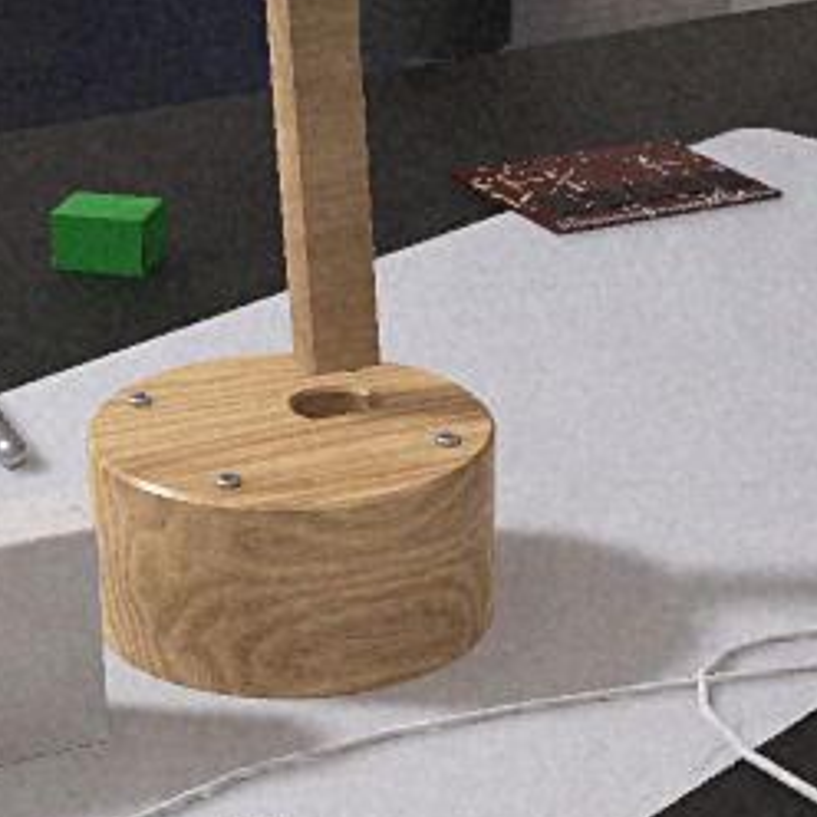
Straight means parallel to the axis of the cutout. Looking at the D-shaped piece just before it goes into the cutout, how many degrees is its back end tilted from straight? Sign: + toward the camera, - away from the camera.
-6°
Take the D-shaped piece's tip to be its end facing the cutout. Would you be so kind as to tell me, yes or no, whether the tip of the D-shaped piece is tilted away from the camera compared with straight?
No
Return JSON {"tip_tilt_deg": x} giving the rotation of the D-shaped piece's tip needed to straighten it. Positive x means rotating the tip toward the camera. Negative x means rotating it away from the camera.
{"tip_tilt_deg": -6}
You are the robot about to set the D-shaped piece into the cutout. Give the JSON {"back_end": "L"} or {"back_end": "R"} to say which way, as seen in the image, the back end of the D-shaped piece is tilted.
{"back_end": "L"}
